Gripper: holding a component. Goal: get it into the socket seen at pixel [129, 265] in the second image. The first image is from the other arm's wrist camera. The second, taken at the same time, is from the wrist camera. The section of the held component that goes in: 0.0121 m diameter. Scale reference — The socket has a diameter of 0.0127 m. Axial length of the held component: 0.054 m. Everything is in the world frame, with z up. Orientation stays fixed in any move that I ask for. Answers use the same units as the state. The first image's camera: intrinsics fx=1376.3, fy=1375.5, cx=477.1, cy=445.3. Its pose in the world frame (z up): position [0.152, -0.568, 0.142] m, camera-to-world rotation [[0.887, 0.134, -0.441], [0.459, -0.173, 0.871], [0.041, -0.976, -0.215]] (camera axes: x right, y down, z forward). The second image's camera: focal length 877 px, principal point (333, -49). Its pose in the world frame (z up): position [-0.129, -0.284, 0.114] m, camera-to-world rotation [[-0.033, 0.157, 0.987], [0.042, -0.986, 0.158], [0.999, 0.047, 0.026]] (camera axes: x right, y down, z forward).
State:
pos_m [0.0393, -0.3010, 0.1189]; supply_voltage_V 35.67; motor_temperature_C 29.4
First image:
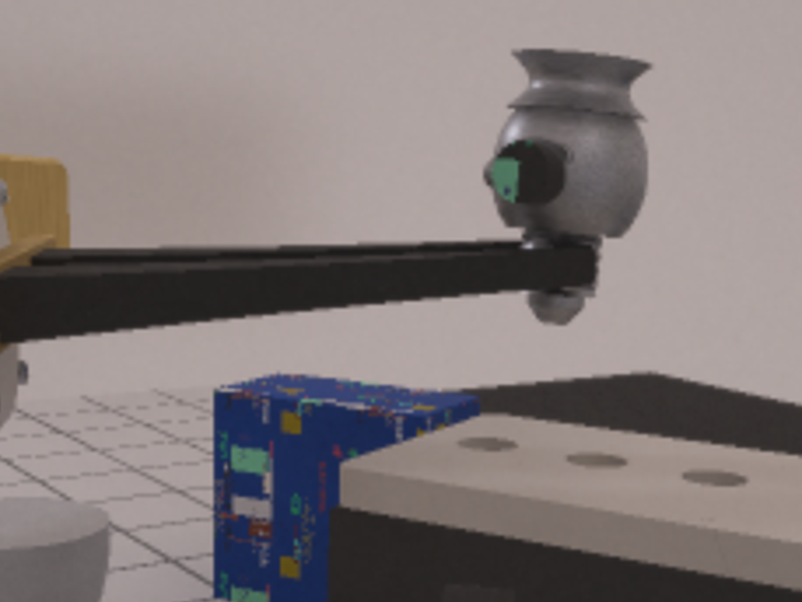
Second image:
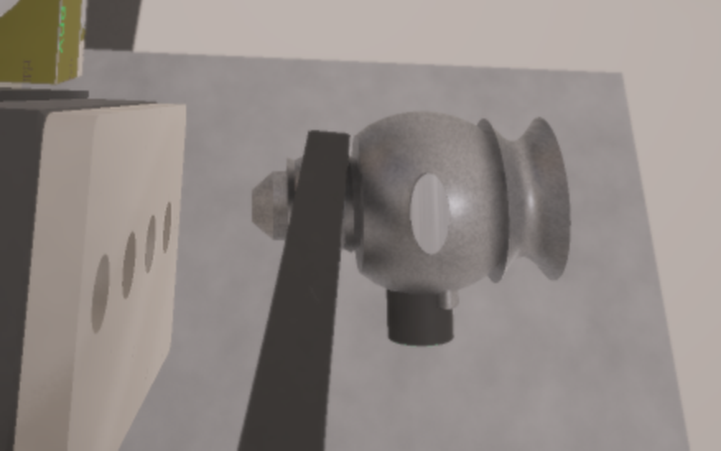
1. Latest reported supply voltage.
35.67 V
